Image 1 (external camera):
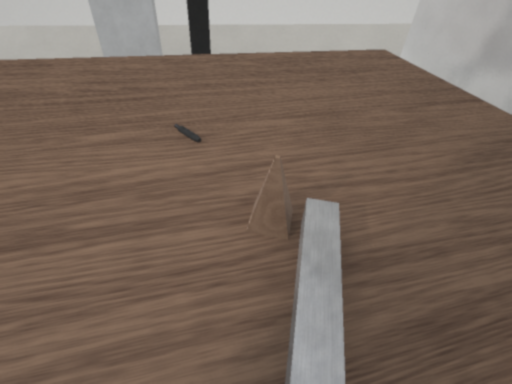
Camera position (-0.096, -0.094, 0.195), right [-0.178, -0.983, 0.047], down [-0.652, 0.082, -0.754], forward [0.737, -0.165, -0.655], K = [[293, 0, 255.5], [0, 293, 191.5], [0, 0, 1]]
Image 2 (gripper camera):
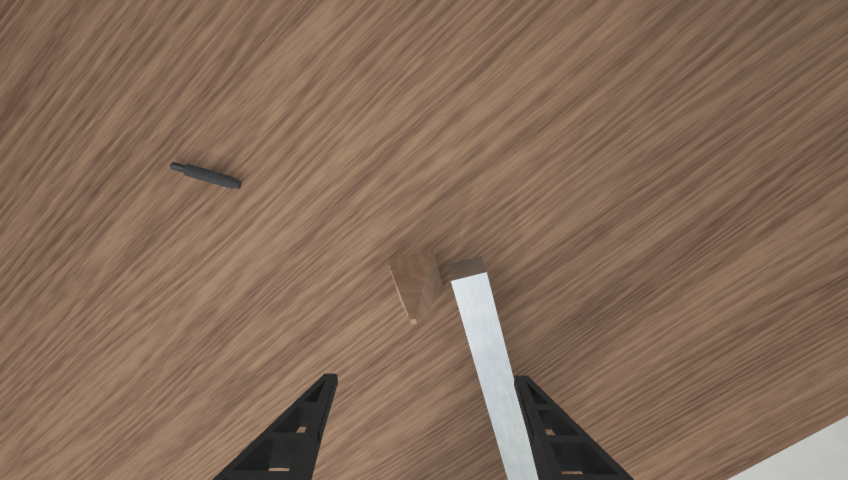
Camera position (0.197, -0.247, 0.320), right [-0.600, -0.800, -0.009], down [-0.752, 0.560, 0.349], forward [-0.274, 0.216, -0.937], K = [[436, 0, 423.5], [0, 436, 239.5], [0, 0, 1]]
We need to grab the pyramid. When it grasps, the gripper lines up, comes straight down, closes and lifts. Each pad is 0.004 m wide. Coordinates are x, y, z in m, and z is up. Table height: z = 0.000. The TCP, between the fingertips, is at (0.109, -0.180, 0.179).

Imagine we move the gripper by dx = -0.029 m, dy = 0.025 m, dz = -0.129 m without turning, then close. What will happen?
It's held firmly, and lifts cleanly.

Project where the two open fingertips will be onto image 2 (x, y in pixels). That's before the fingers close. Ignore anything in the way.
(373, 304) and (472, 304)

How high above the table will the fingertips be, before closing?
0.050 m
